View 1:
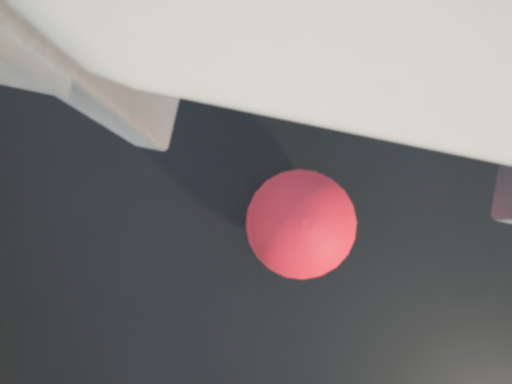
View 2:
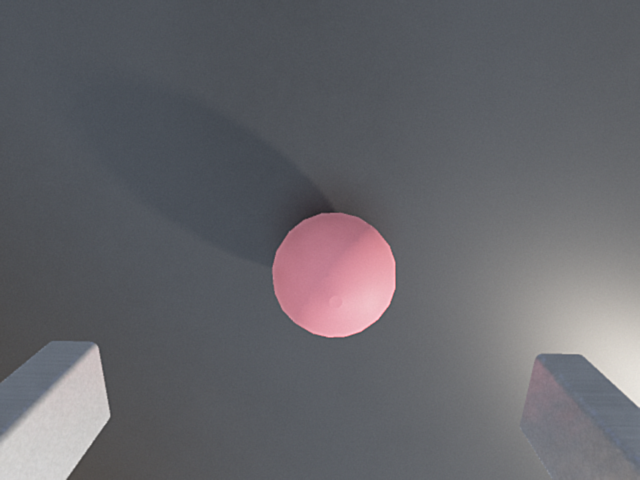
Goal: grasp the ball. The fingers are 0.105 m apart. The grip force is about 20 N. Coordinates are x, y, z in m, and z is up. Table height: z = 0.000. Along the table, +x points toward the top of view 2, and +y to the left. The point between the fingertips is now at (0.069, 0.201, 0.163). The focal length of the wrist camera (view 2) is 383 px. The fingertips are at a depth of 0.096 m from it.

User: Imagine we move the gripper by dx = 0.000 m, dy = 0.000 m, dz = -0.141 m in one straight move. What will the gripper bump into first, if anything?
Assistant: Nothing
